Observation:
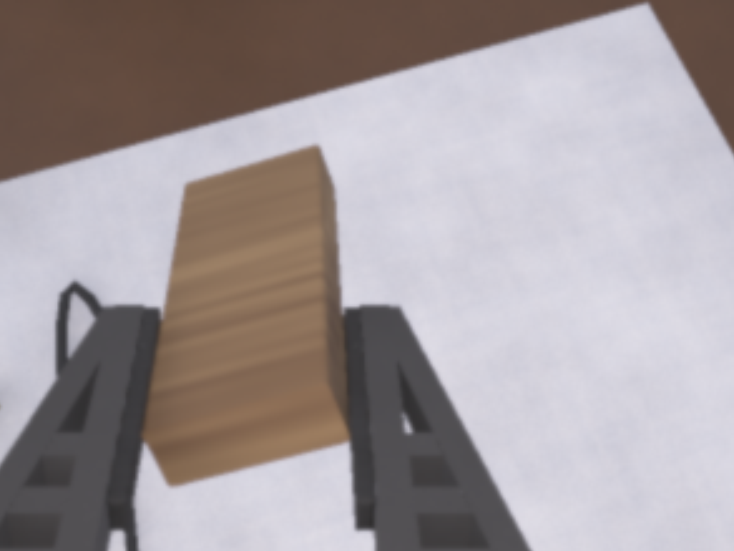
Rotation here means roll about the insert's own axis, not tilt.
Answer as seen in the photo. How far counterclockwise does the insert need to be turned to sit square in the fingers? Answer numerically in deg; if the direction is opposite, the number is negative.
-19

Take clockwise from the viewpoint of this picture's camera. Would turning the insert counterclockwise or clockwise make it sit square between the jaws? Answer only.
clockwise
